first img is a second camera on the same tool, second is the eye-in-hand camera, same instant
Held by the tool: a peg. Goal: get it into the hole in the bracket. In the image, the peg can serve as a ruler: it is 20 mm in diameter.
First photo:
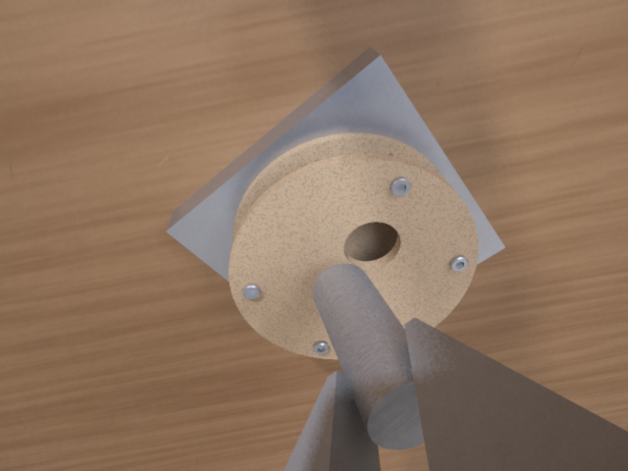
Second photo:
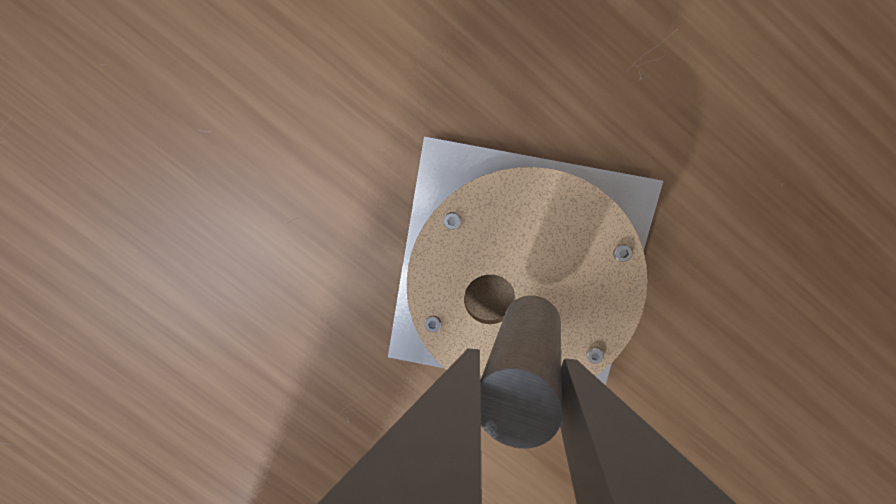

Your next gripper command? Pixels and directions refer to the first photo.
Swing the peg's tail end 9.8° left and 7.6° away from the camera, pivoting on its leading end. Move the peg 14.5 mm right and 4.5 mm towards the camera. Then push it straight in.
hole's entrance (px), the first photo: [372, 246]
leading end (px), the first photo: [341, 289]
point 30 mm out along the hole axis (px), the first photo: [393, 304]
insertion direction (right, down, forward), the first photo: [-0.09, -0.55, 0.83]
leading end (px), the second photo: [532, 321]
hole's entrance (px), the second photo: [489, 299]
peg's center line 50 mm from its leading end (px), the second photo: [519, 396]
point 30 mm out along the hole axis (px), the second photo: [494, 328]
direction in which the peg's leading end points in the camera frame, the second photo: [0.27, -0.19, 0.94]
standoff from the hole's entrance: 12.8 mm
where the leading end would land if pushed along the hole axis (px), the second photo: [526, 310]
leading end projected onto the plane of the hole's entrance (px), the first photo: [336, 266]
